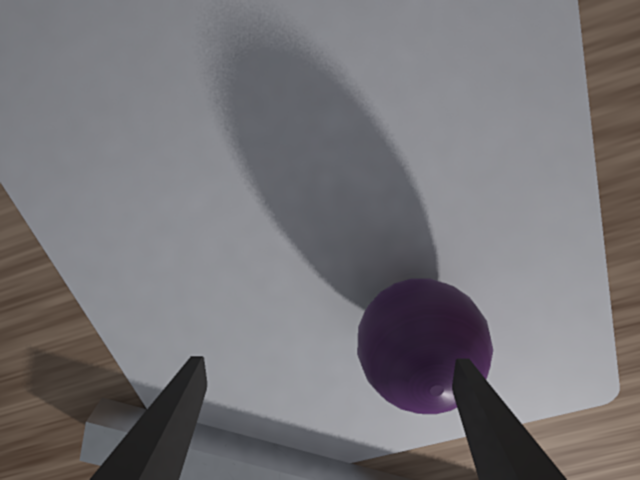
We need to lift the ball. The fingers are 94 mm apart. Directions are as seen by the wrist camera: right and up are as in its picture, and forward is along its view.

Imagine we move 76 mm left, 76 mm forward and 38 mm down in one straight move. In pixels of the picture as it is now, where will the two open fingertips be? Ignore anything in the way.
[104, 397] and [273, 399]

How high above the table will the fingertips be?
28 mm

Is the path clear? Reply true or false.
true

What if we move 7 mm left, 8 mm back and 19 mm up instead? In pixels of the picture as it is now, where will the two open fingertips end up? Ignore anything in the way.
[179, 324] and [440, 327]

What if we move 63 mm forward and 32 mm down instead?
[237, 396] and [416, 398]

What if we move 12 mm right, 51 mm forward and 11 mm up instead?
[257, 316] and [447, 318]

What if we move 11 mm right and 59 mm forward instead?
[256, 336] and [440, 338]

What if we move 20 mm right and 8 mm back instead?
[255, 376] and [515, 379]

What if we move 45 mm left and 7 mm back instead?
[77, 375] and [334, 378]
